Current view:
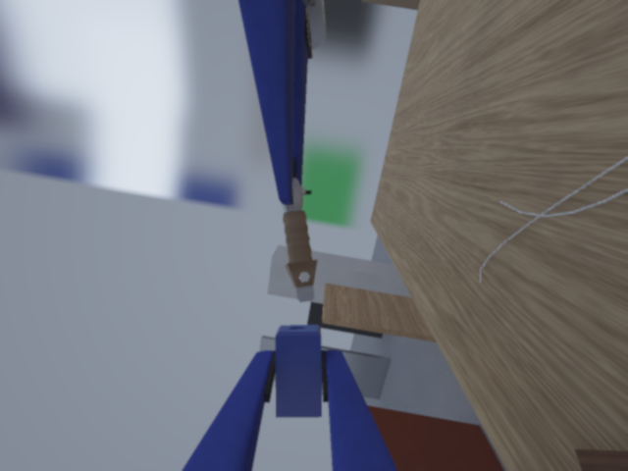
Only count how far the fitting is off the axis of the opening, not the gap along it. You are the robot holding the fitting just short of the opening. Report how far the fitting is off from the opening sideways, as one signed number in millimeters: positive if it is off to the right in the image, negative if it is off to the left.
+3.9 mm
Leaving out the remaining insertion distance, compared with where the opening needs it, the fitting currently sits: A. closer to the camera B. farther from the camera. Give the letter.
A
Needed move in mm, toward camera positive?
-4.5 mm
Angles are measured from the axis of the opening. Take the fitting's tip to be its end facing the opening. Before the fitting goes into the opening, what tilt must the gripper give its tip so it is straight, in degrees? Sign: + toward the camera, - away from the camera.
-11°
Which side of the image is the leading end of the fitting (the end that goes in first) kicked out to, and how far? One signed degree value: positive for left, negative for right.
-7°
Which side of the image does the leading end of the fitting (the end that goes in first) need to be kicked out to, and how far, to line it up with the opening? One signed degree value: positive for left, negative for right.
7°
